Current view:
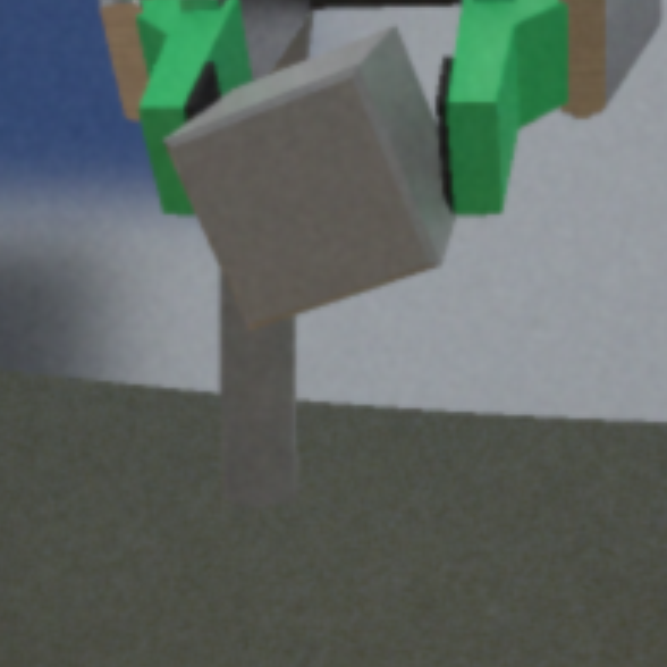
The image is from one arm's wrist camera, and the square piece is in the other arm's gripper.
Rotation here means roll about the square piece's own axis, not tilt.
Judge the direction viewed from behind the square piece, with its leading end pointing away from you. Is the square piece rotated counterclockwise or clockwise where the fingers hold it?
clockwise

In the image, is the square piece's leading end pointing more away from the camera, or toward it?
toward

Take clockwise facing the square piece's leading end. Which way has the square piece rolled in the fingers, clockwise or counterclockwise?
counterclockwise
